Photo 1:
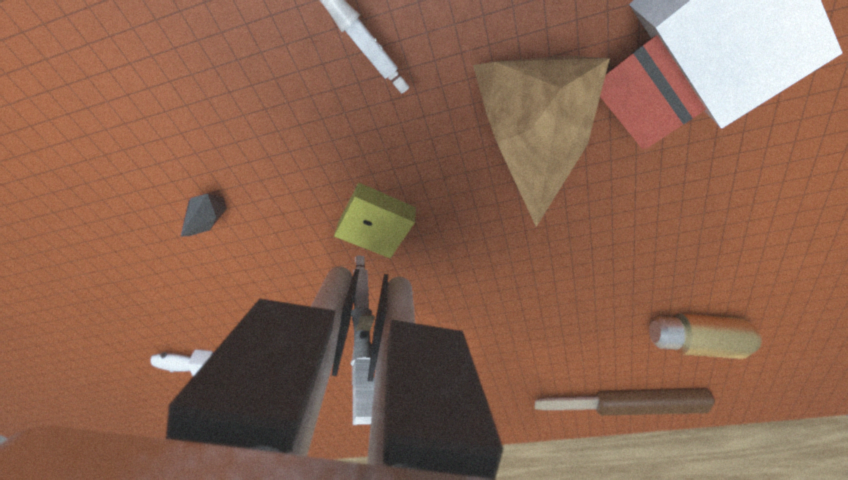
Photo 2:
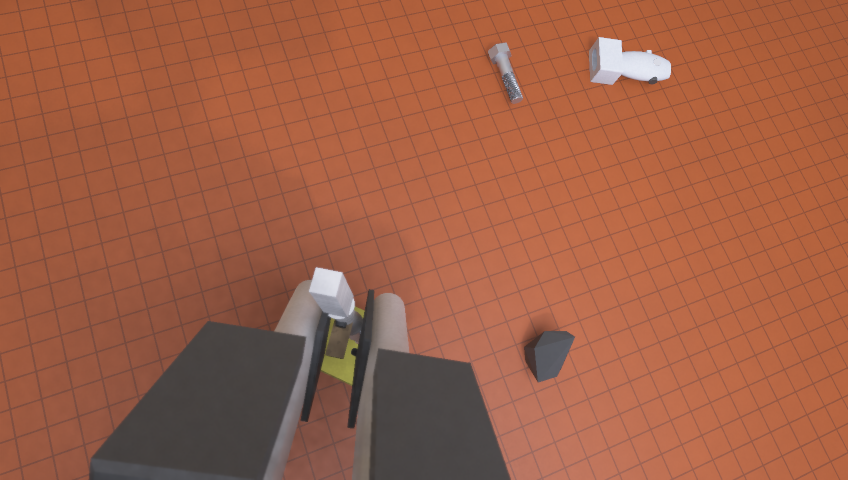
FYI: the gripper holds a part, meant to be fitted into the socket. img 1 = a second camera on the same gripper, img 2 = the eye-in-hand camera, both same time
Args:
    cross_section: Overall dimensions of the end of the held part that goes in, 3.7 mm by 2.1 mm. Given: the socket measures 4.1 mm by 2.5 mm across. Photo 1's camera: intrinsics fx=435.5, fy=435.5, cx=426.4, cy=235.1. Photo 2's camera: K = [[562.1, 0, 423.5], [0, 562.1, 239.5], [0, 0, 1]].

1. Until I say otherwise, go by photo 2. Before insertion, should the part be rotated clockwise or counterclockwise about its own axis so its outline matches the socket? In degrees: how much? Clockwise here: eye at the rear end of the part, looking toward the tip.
12° clockwise
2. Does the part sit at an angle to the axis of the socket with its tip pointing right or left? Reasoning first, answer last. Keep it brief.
Tip at x=360, y=341
50 mm back along its center line: x=338, y=302
If it were straight, that would be at x=370, y=318
The difference has a component of 32.7 px left
At about 3.95 px/mm, that's 32.7 / 3.95 = 8.3 mm
Its rear end leans asin(8.3 / 50) = 10° that way, so its tip points right
Answer: Right
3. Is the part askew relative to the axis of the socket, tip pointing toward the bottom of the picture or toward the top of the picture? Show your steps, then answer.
Tip at x=360, y=341
50 mm back along its center line: x=338, y=302
If it were straight, that would be at x=370, y=318
The difference has a component of 15.7 px toward the top of the picture
At about 3.91 px/mm, that's 15.7 / 3.91 = 4.0 mm
Its rear end leans asin(4.0 / 50) = 5° that way, so its tip points toward the bottom of the picture
Answer: Down
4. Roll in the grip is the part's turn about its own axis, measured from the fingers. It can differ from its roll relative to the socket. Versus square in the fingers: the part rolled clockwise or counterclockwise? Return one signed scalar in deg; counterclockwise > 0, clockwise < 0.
-4
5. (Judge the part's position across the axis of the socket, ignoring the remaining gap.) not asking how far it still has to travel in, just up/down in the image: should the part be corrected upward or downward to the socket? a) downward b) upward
a
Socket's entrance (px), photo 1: x=367, y=222
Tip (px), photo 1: x=360, y=257
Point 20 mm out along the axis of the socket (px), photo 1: x=361, y=253
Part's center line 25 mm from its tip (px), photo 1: x=361, y=306
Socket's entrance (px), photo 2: x=356, y=352
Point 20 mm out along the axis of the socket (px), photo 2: x=359, y=347
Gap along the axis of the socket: 20.3 mm
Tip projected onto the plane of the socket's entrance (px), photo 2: x=358, y=347
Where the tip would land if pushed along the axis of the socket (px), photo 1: x=366, y=226
